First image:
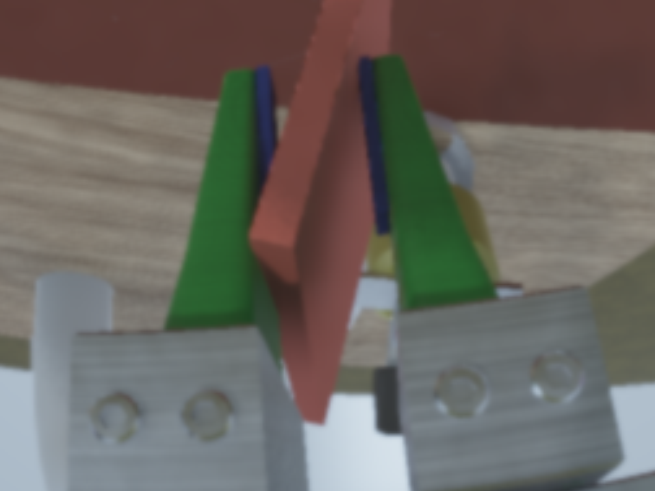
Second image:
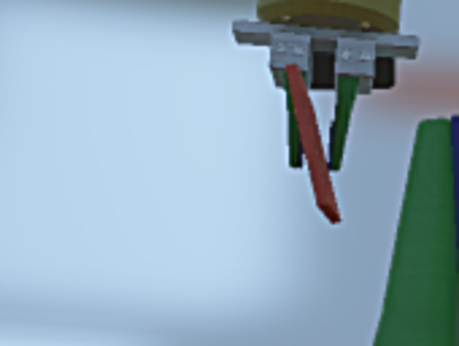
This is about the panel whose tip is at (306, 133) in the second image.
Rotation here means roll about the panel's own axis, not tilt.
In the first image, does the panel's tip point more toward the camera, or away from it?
away

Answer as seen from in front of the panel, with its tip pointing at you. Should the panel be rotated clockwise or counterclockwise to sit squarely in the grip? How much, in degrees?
clockwise, 18°

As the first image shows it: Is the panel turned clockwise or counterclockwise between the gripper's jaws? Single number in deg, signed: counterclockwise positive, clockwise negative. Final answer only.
-18

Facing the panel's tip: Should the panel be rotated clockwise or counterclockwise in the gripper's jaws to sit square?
clockwise

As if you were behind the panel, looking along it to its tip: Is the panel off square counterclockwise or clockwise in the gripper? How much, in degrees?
clockwise, 18°
